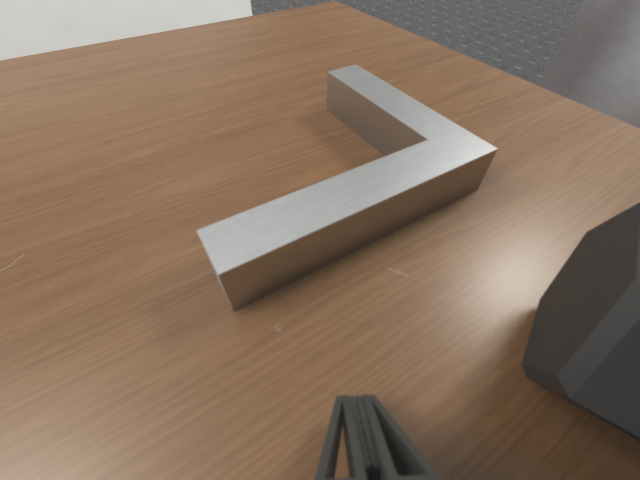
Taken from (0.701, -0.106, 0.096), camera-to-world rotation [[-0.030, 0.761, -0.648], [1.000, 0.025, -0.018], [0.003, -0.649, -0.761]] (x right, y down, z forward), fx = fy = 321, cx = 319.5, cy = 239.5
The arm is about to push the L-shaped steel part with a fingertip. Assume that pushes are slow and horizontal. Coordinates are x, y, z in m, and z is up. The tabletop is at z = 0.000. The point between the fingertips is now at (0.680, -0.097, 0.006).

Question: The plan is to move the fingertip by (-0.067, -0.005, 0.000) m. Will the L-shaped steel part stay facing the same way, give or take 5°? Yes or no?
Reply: No

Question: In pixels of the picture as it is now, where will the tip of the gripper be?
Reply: (334, 219)

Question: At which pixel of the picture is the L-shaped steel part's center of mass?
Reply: (372, 164)

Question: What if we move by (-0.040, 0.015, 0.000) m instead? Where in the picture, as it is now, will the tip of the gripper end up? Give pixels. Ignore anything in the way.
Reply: (395, 278)
